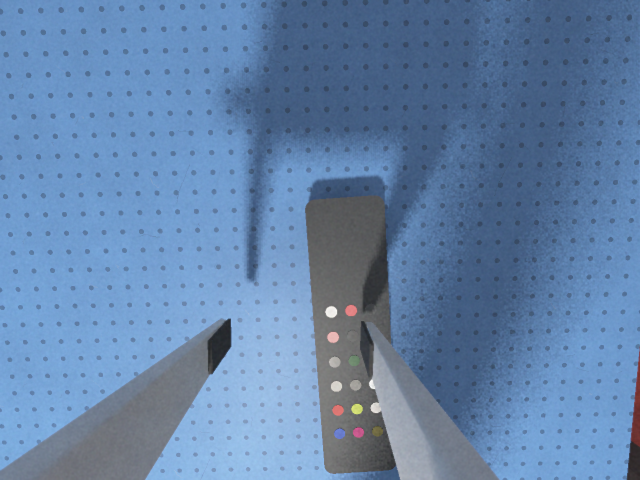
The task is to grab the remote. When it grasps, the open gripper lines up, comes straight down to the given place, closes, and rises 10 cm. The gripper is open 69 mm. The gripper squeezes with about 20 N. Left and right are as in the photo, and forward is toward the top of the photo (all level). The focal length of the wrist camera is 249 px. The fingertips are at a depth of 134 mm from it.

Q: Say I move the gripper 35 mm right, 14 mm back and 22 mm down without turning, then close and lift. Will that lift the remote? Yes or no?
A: Yes
